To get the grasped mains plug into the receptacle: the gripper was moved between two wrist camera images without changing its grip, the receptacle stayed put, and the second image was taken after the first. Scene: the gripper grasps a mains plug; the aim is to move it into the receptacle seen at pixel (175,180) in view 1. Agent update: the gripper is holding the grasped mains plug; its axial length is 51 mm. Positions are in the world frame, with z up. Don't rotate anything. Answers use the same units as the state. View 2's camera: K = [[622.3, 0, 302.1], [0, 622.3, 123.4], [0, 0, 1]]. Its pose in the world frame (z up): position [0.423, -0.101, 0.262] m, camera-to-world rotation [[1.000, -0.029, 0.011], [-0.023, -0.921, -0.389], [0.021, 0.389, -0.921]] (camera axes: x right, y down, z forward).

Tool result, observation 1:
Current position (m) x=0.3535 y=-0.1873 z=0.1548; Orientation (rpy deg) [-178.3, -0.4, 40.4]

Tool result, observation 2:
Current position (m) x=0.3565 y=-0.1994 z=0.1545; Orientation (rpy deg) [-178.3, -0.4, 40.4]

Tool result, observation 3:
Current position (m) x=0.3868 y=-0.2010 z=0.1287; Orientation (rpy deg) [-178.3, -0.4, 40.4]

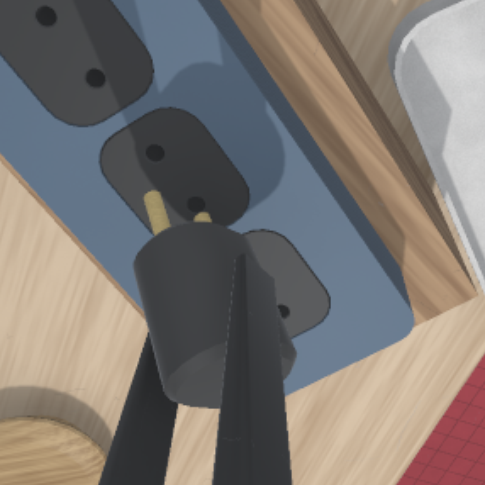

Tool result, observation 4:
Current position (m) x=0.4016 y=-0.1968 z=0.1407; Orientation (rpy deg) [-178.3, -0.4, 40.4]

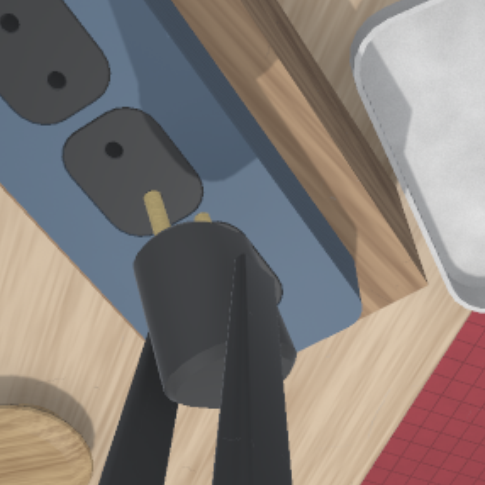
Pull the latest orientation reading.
[-178.3, -0.4, 40.4]
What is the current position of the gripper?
x=0.4016 y=-0.1968 z=0.1407
